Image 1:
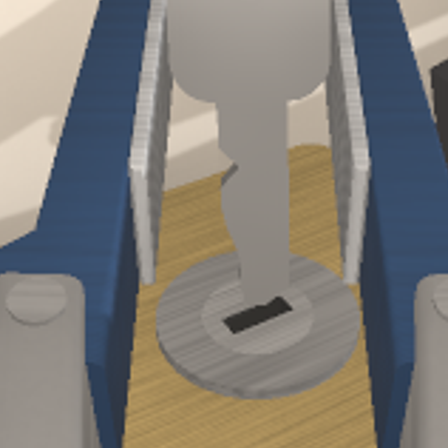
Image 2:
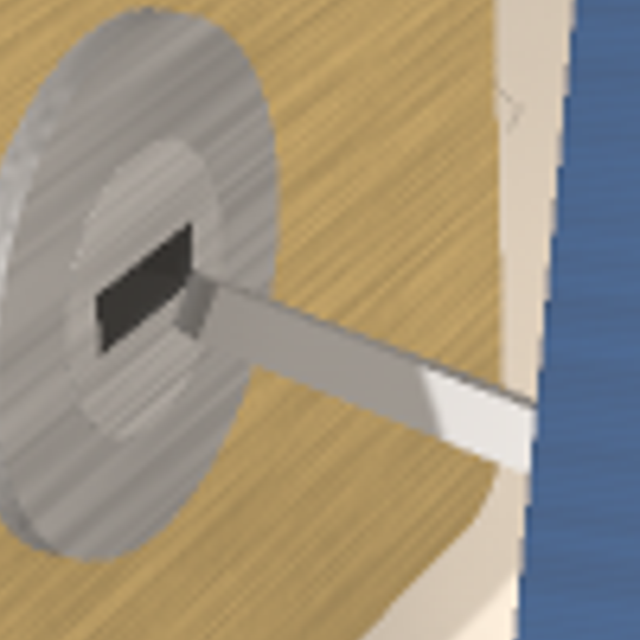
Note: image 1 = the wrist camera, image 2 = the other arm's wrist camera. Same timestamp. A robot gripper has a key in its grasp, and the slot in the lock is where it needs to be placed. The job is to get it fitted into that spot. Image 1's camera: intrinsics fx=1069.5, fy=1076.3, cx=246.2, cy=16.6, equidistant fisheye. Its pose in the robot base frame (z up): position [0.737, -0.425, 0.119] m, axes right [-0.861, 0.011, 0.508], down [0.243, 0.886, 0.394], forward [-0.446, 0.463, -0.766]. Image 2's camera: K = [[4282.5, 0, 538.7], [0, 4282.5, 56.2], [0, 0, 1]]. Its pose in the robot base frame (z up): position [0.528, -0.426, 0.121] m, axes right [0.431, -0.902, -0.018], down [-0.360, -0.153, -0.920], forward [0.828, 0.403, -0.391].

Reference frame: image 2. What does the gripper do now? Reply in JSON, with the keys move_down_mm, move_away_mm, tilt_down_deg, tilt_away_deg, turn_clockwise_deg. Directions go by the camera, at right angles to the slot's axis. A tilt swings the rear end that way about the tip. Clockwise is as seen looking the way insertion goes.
{"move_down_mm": -0.2, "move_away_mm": -0.1, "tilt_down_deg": -9, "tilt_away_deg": -1, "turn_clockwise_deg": -31}
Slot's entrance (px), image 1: (257,314)
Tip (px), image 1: (256,299)
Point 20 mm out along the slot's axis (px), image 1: (256,190)
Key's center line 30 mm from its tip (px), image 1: (250,79)
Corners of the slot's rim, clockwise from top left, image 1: (221,319), (280,295), (293,309), (233,334)
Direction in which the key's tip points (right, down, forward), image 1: [0.03, 0.95, 0.32]
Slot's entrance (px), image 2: (145,288)
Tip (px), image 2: (193,301)
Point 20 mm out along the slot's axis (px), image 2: (525,364)
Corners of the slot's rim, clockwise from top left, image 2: (94,295), (190,220), (194,280), (99,358)
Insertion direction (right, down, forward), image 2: [-0.90, -0.15, 0.40]
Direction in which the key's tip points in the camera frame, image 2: [-0.86, -0.31, 0.40]
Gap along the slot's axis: 0.0026 m
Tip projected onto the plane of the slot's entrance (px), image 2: (146,292)
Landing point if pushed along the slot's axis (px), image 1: (256,313)
